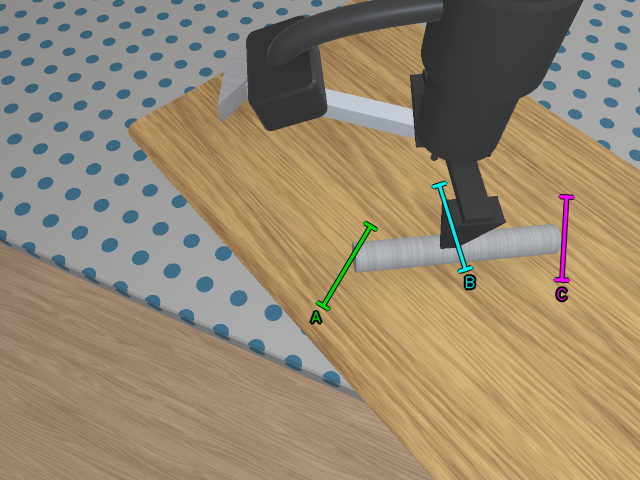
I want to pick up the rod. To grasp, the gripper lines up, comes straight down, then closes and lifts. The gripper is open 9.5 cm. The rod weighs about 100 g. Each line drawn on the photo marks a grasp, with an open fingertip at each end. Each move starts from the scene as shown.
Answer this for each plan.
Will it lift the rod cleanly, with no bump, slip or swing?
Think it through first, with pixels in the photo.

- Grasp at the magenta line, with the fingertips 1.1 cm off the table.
Open fingertips: (561, 280) and (566, 197)
Way in: clear.
The fingers overlap it by 0.8 cm from their tips.
They only catch its edge, so the first finger pushes it aside.
Answer: No.

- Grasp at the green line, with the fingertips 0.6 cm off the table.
Open fingertips: (323, 305) and (370, 226)
Way in: clear.
The fingers overlap it by 2.2 cm from their tips.
They meet a corner or a slope.
That's too steep for friction to hold.
Answer: No.
